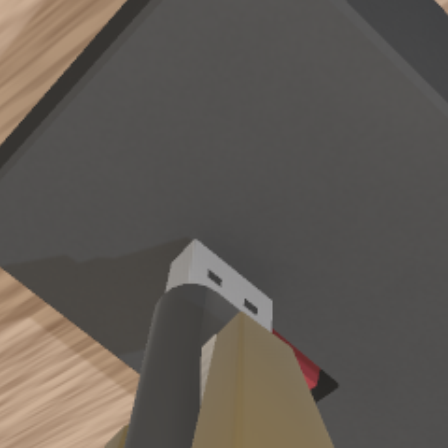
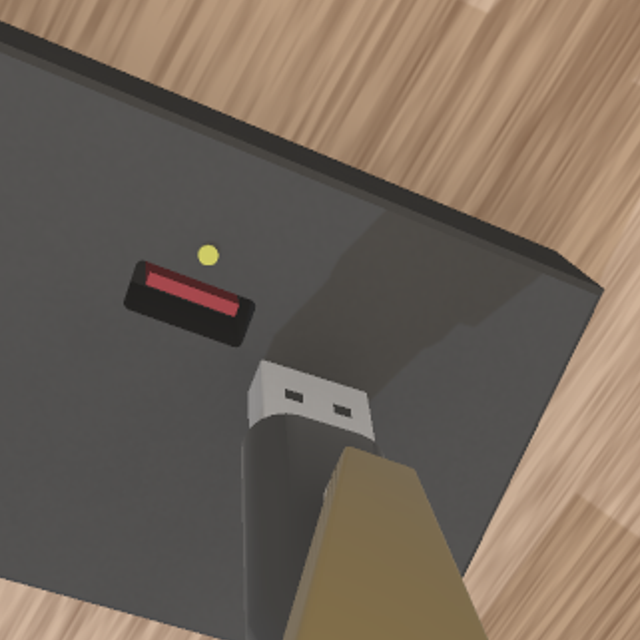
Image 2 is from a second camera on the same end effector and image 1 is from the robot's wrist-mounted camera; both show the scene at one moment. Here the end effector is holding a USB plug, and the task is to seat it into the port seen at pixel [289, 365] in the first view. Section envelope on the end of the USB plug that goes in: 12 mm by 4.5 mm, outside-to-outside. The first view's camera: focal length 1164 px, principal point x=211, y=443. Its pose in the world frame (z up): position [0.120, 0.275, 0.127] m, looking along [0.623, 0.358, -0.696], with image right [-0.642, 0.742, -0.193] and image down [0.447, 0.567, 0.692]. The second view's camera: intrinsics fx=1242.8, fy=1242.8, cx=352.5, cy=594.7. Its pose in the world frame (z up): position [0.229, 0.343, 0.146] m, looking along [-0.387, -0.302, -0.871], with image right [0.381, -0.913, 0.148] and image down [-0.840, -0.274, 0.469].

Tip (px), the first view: x=222, y=282
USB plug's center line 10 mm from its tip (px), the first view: x=217, y=324
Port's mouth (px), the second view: x=190, y=304
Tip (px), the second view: x=307, y=392
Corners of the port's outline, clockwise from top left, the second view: x=138, y=258, x=257, y=302, x=240, y=349, x=121, y=307
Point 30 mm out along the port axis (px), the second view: x=202, y=402
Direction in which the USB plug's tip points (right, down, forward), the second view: [-0.08, -0.64, 0.76]
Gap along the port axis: 1.6 mm
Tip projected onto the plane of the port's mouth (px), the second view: x=305, y=387
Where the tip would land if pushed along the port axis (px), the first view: x=225, y=274

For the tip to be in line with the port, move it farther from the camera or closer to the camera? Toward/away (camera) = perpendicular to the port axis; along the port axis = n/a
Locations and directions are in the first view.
Farther

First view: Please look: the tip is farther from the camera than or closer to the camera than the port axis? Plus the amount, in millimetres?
Closer, 11.0 mm

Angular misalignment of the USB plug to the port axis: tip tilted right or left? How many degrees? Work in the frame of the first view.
Left, 5°

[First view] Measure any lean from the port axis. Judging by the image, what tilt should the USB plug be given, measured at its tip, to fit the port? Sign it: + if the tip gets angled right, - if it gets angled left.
5°

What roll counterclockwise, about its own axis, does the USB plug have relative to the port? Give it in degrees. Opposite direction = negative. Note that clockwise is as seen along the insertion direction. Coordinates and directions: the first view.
2

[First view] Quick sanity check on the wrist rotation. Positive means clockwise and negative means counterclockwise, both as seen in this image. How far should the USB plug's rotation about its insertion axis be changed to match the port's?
2°

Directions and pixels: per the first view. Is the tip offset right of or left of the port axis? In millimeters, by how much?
Left, 10.3 mm

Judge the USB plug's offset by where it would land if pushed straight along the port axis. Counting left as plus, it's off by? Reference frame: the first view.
10.3 mm

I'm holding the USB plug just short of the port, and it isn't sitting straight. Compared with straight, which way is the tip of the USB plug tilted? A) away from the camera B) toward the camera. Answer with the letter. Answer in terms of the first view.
A

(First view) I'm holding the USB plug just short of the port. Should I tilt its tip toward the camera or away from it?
Toward the camera.
